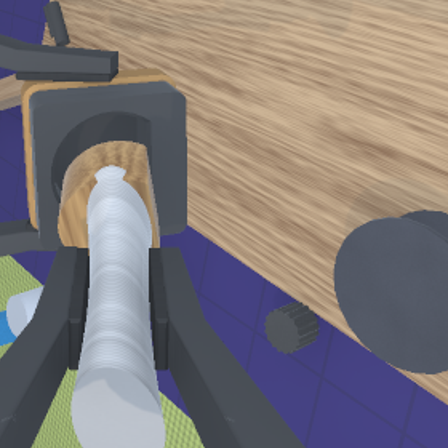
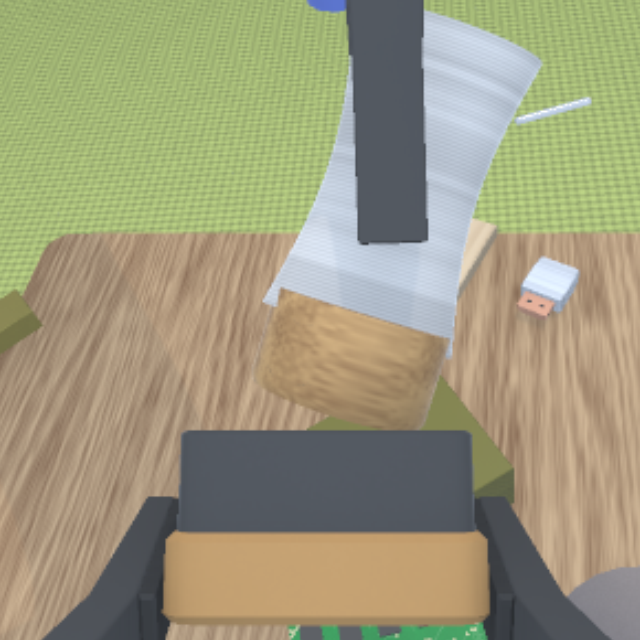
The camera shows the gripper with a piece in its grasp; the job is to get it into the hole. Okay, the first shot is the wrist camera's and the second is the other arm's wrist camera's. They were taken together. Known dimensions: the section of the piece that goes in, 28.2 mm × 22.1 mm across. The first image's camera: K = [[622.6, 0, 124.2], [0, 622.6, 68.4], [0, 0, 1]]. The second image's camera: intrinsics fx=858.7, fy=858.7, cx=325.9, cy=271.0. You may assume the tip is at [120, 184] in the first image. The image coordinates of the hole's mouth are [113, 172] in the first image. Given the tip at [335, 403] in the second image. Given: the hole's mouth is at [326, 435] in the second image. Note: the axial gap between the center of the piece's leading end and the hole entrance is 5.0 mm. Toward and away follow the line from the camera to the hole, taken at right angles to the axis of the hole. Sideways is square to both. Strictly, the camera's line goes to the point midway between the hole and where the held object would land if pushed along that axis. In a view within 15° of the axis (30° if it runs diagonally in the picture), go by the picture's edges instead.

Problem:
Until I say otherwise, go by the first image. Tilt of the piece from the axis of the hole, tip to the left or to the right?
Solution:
Right
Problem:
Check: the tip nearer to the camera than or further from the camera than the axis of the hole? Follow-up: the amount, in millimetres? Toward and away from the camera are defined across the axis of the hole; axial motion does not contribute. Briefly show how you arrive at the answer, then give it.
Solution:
The first image: tip at [120, 184], hole at [113, 172]
The second image: tip at [335, 403], hole at [326, 435]
Let g be the gap along the axis, d the offset away from the first image's camera, and s the offset to the right in the first image
s ≈ -0.2 mm
In the first image it looks 3.4 mm out along the axis: 0.41 g + 0.91 d = 3.4
In the second image it looks 5.0 mm out along the axis: 1.0 g - 0.02 d - 0.03 s = 5.0
Solving: g = 5.0 mm, d = 1.5 mm
Answer: Further, 1.5 mm
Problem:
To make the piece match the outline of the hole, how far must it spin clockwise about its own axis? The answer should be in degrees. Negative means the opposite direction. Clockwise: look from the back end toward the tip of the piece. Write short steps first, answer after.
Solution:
Across its tip, its midline runs from [78, 189] to [162, 179]
Matched to the hole, that would run from [77, 184] to [162, 184]
So it's rolled about 9° anticlockwise
Answer: 9
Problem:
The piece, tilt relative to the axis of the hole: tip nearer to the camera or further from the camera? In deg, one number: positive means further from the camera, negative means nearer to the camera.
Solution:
-11
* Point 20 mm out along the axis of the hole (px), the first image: [132, 204]
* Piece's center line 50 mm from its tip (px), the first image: [119, 369]
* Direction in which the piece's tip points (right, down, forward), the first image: [0.00, -0.50, 0.87]
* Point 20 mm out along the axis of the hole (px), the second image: [326, 308]
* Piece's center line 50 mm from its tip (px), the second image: [429, 96]
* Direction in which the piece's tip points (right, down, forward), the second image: [-0.29, 0.96, 0.00]
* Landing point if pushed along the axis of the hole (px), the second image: [335, 436]
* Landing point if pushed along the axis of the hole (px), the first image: [115, 177]
